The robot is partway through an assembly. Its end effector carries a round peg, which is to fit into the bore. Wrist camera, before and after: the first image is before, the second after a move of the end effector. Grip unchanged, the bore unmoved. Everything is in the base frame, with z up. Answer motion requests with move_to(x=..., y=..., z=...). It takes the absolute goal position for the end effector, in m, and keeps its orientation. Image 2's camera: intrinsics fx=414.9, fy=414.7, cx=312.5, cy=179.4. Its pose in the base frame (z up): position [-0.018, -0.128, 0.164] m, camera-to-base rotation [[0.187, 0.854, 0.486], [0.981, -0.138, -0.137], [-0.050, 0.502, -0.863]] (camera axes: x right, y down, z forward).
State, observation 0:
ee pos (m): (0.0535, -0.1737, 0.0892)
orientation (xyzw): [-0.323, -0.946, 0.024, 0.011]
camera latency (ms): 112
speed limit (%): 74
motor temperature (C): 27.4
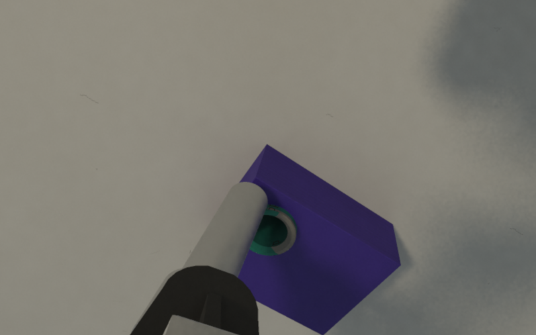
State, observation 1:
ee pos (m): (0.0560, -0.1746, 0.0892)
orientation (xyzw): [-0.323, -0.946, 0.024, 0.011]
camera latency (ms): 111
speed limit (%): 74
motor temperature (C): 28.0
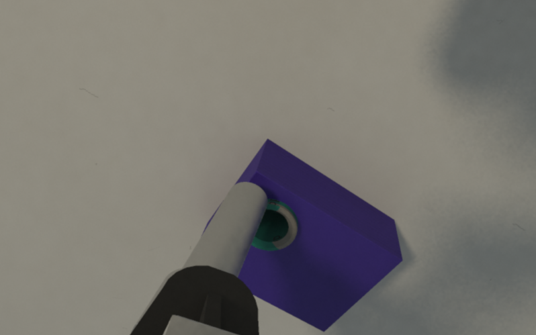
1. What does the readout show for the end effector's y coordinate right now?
-0.1746
